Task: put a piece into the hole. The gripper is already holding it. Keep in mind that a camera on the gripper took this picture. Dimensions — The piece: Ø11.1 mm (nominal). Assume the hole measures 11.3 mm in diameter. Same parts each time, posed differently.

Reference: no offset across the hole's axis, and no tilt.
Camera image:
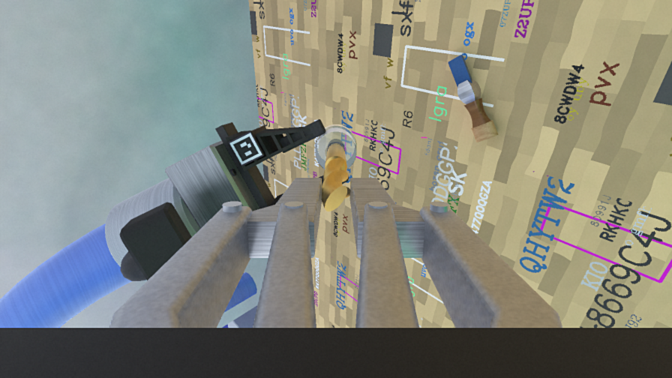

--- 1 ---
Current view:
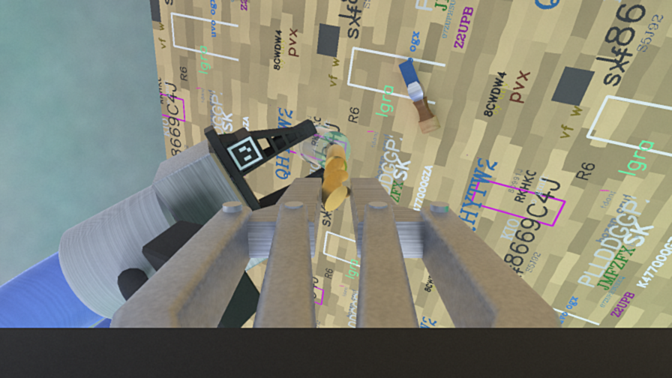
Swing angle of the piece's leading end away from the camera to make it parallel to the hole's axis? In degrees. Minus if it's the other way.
-23
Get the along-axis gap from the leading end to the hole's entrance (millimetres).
11.8 mm
